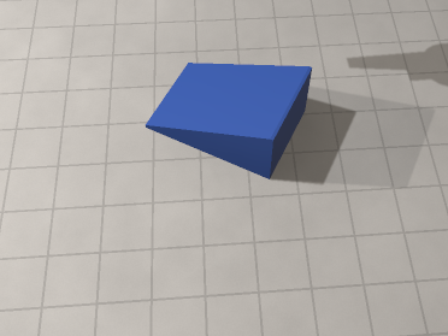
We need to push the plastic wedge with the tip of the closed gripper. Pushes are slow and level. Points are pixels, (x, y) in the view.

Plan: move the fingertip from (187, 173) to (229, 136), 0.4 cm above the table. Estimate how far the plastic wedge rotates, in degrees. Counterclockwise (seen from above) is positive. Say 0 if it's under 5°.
0
